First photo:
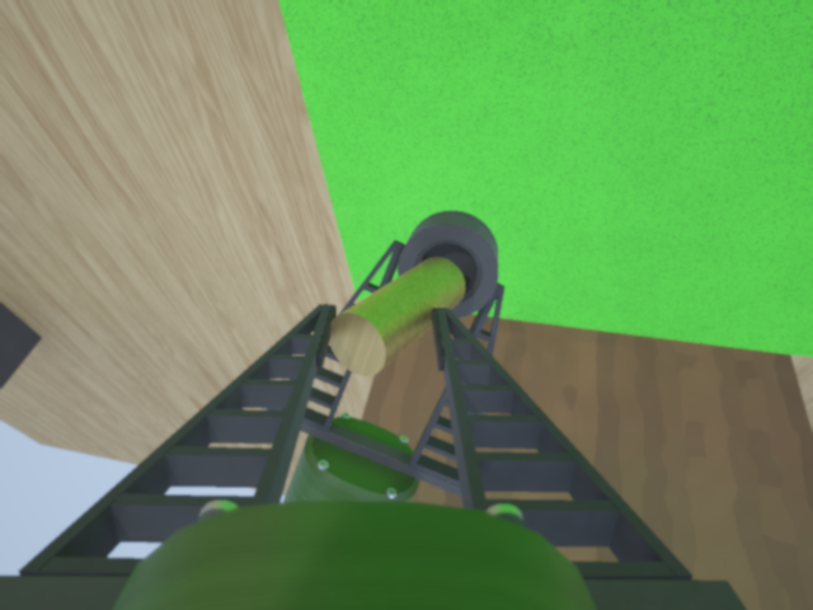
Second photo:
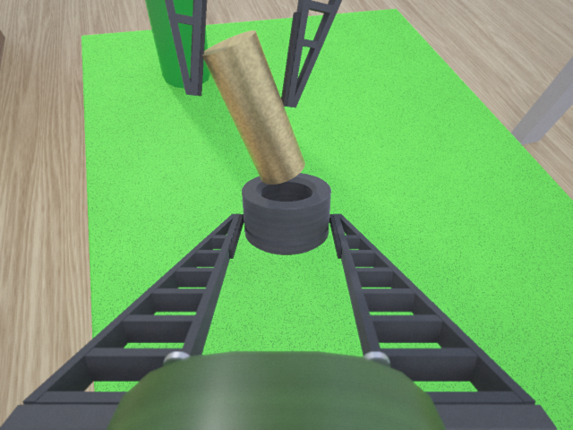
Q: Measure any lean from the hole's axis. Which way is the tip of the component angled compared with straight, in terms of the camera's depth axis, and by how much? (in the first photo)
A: Toward the camera, 6°

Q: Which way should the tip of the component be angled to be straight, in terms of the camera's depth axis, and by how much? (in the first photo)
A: Away from the camera, 6°

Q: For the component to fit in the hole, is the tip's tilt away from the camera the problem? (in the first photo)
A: No

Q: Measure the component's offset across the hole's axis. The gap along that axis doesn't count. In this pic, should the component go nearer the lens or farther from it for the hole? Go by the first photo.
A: Nearer

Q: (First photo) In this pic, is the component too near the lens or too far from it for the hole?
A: Too far

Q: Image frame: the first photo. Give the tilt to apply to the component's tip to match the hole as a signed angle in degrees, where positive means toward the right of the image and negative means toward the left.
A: -21°

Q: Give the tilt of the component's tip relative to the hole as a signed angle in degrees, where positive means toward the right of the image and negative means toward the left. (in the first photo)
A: +21°

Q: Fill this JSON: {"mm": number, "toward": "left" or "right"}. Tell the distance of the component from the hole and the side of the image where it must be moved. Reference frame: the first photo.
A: {"mm": 1.7, "toward": "right"}

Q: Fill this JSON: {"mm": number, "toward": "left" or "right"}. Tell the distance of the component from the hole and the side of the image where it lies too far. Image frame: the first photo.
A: {"mm": 1.7, "toward": "left"}
